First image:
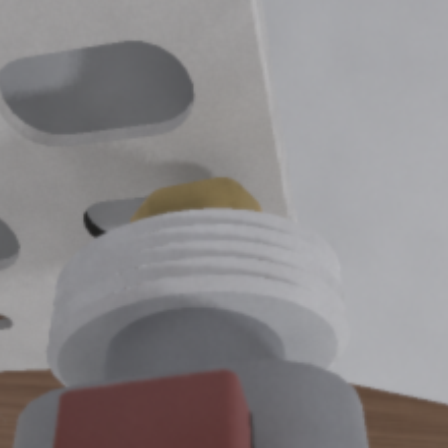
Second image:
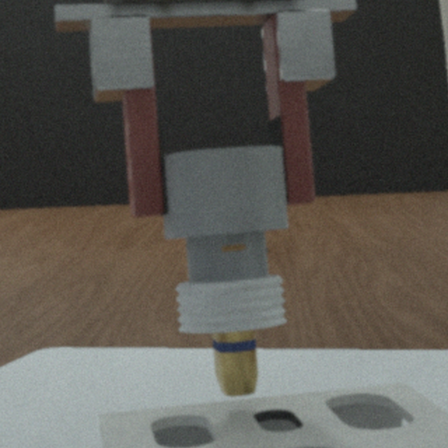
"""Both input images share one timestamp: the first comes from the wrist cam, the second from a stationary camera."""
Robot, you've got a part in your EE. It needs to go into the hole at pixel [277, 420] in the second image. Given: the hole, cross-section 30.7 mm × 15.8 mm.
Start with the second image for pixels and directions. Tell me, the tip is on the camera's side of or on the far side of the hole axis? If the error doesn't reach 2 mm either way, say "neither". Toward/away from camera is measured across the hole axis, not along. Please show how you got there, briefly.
The second image: tip at (237, 391), hole at (277, 420)
The first image: tip at (195, 202), hole at (142, 221)
Let g be the gap along the axis, d the offset away from the second image's camera, and s the offset to the right in the second image
s ≈ -14.9 mm
In the second image it looks 11.5 mm out along the axis: 0.96 g + 0.27 d + 0.01 s = 11.5
In the first image it looks 10.6 mm across the axis (right is positive): 0.97 d + 0.25 s = 10.6
Solving: g = 8.0 mm, d = 14.8 mm
Answer: Far side
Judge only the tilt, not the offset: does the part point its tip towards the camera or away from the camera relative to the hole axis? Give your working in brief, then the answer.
If it were straight, the part would be seen about 76° from end-on
It's seen about 82° from end-on
Its tail end leans 82 - 76 = 6° away from the camera, so its tip points towards the camera
Answer: Towards
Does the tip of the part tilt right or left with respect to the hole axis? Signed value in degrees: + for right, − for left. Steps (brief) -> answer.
Tip at (237, 391)
50 mm back along its center line: (227, 263)
If it were straight, that would be at (232, 264)
The difference has a component of 5.4 px left
At about 2.56 px/mm, that's 5.4 / 2.56 = 2.1 mm
Its tail end leans asin(2.1 / 50) = 2° that way, so its tip points right
Answer: 2
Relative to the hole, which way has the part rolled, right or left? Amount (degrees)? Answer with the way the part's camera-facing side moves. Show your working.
Across its tip, its midline runs from (223, 393) to (252, 390)
Matched to the hole, that would run from (223, 393) to (252, 390)
So it's rolled about 0°
Answer: 0°
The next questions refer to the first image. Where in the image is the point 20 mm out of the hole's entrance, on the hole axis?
(130, 284)
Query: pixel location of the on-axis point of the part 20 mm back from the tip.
(195, 268)
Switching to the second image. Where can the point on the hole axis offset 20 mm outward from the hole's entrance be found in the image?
(275, 367)
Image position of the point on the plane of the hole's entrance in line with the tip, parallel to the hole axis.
(238, 411)
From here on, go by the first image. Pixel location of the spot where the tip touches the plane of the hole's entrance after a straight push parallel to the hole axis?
(199, 177)
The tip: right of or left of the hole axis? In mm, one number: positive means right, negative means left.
11.3
